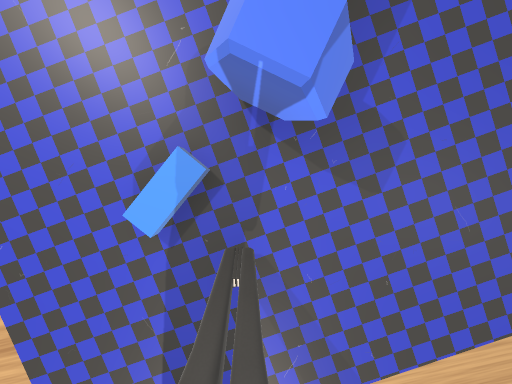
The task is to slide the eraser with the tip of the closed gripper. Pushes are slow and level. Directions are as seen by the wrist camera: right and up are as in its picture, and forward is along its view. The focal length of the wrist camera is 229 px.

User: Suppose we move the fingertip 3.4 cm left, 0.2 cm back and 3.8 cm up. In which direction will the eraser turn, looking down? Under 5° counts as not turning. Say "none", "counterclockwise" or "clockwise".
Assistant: counterclockwise

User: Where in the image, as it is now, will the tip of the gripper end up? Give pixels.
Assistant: (180, 186)
